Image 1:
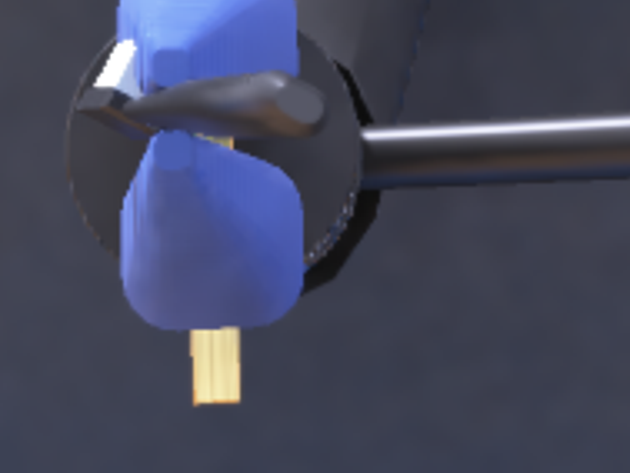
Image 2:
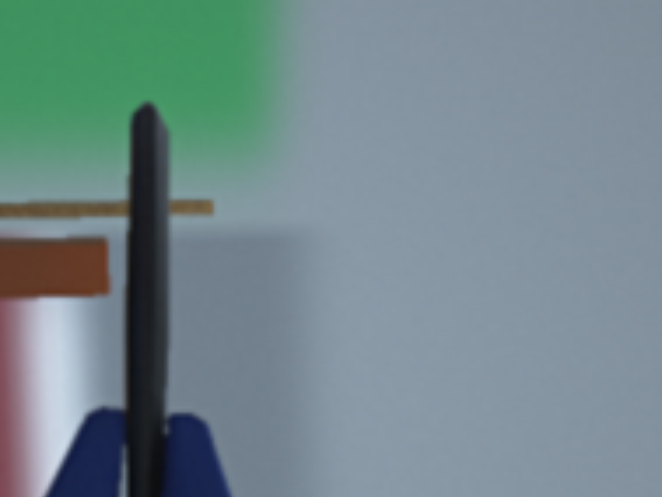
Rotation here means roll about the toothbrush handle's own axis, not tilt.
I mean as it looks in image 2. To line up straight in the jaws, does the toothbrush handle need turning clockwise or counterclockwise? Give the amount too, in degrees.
28.9° clockwise

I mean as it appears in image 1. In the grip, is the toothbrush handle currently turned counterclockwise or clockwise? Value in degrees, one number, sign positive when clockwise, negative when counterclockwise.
28.9

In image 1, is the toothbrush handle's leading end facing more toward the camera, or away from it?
toward

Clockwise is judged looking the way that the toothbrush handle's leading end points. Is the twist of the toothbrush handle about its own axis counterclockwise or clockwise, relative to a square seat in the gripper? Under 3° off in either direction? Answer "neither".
counterclockwise

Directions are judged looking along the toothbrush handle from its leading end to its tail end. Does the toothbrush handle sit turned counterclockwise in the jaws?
no

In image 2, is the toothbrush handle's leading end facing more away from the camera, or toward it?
away
